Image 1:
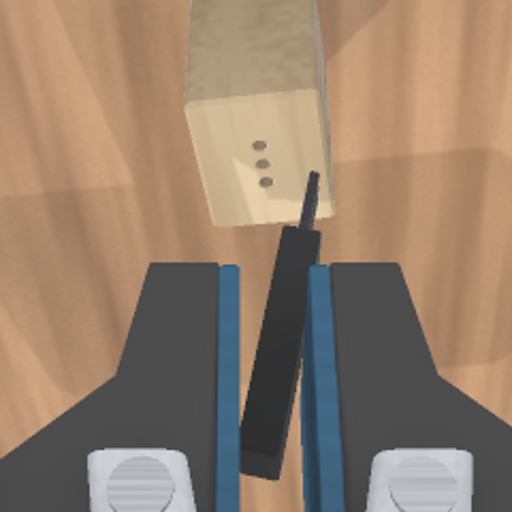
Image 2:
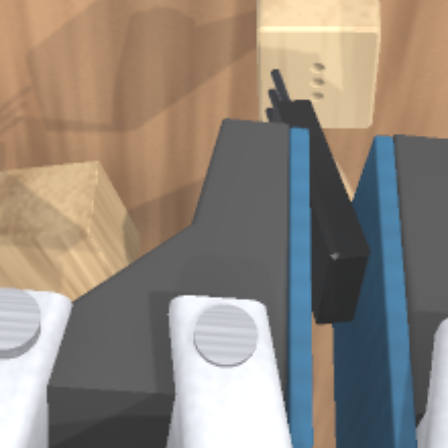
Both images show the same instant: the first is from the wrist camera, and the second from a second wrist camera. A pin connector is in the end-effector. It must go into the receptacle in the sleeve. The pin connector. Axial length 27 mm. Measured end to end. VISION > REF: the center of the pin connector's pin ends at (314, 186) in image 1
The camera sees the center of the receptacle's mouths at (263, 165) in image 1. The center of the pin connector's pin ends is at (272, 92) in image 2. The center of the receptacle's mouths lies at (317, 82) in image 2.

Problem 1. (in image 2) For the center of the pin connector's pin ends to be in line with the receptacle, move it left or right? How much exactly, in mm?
right, 4.7 mm
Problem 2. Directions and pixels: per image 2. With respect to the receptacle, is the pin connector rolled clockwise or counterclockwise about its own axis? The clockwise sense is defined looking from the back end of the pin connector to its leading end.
clockwise
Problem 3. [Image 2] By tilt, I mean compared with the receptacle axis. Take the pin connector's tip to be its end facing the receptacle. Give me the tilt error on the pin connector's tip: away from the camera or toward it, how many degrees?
Away from the camera, 14°
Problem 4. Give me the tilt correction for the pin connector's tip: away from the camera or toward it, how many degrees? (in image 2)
Toward the camera, 14°
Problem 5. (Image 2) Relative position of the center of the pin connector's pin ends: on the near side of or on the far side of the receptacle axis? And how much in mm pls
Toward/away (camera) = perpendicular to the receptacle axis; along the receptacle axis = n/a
near side, 1.4 mm
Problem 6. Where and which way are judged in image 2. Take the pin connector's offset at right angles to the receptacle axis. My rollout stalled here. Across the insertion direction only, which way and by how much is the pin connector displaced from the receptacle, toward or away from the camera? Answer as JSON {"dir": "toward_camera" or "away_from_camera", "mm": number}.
{"dir": "toward_camera", "mm": 1.4}
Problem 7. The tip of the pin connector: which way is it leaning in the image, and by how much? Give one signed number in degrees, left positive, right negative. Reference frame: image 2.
14°
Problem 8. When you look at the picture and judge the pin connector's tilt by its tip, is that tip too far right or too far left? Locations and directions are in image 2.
The tip is too far left.
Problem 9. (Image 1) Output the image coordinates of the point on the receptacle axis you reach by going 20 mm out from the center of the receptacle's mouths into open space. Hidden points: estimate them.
(265, 334)
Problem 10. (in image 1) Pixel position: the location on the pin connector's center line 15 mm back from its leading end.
(284, 332)
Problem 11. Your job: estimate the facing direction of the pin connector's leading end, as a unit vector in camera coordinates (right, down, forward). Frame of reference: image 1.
[0.21, -0.84, 0.50]
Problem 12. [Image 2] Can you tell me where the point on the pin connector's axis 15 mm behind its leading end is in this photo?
(308, 191)
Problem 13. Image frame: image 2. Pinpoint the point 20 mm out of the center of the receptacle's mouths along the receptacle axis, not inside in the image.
(319, 252)
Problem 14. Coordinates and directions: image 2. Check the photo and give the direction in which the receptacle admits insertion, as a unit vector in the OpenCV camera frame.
[0.00, -0.75, 0.66]
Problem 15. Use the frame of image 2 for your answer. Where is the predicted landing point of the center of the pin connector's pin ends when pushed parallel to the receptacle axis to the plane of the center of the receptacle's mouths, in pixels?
(272, 75)
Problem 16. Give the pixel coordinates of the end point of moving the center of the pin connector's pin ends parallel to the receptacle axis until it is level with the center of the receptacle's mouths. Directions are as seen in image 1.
(313, 169)
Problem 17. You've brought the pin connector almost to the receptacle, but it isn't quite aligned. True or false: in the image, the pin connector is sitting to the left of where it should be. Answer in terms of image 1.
False
